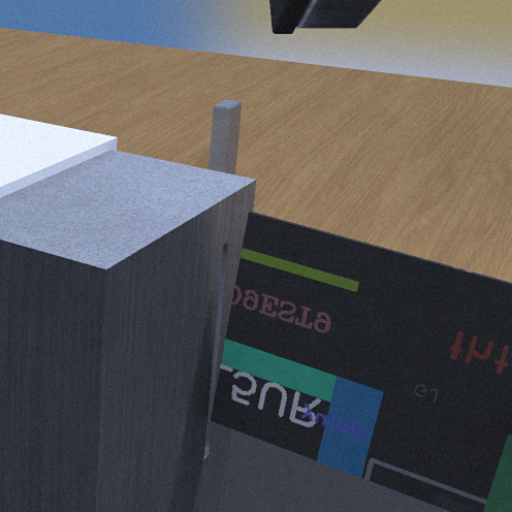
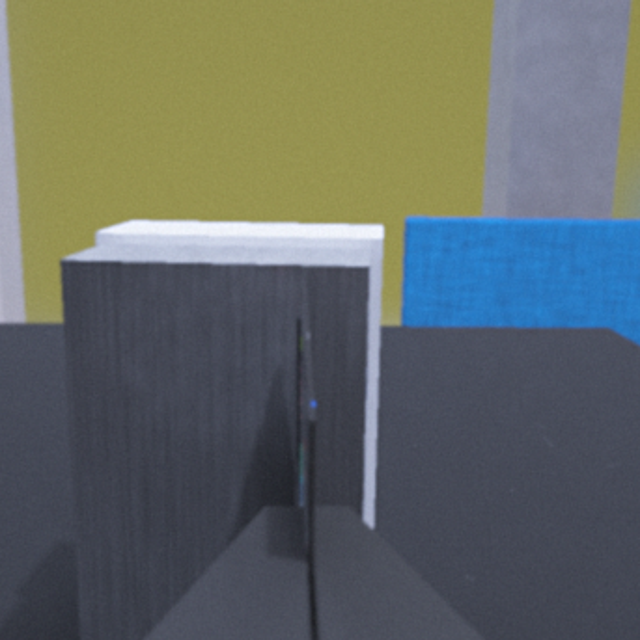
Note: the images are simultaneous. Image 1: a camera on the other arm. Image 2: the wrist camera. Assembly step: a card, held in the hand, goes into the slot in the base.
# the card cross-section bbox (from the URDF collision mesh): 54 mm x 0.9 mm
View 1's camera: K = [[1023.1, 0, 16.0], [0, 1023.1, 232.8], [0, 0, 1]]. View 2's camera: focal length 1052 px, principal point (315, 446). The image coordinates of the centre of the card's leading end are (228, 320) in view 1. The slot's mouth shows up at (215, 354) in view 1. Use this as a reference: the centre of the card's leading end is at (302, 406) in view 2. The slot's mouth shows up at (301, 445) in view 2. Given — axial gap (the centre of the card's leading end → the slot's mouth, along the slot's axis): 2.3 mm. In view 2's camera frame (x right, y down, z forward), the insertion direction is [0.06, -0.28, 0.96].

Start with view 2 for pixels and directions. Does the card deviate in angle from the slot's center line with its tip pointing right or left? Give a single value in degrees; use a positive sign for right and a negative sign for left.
-6.0

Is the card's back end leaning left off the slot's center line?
no

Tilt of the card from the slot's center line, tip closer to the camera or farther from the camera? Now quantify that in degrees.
3.2 degrees closer

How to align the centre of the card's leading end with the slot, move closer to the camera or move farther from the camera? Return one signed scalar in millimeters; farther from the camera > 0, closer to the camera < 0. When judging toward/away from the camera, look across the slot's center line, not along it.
9

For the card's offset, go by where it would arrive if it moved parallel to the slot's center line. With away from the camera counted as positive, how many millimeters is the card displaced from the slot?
-9 mm
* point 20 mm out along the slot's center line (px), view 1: (298, 380)
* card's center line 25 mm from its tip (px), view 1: (338, 356)
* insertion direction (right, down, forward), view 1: [-0.81, -0.22, 0.55]
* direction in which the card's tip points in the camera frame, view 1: [-0.85, -0.27, 0.45]
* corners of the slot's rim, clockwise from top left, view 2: (296, 318), (308, 318), (305, 564), (294, 564)
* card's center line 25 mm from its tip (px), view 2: (304, 448)
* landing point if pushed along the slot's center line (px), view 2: (303, 403)
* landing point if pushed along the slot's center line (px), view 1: (219, 317)

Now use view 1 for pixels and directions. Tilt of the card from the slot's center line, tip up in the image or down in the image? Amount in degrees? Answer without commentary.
1.7 degrees up
